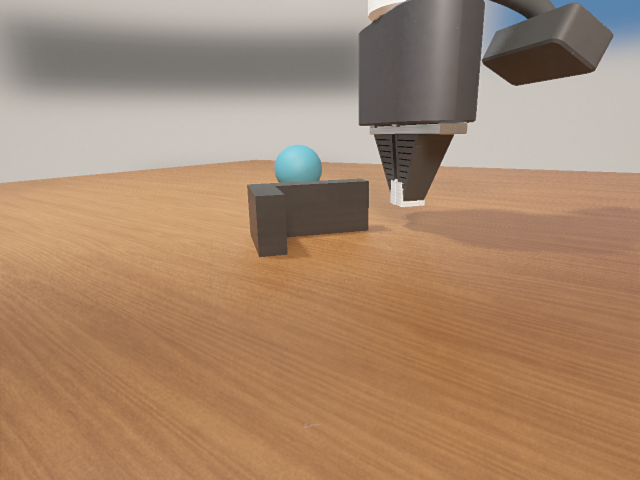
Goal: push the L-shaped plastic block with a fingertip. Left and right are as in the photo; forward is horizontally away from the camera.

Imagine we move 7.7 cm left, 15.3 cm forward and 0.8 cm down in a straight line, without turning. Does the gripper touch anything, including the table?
Yes.
